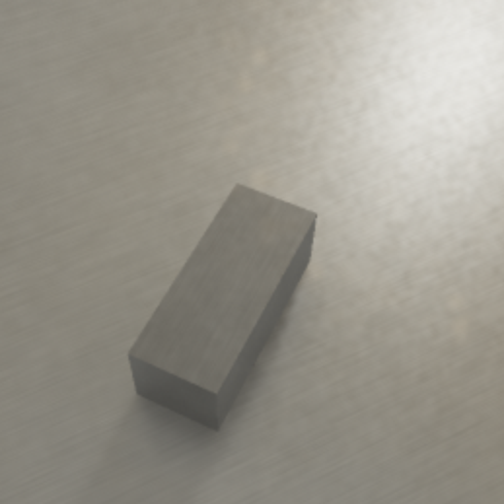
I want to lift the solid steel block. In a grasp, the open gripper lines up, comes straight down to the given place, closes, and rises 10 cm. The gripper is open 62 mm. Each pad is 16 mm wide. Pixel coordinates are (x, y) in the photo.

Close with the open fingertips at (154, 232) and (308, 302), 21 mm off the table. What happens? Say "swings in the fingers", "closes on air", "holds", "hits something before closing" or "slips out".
holds
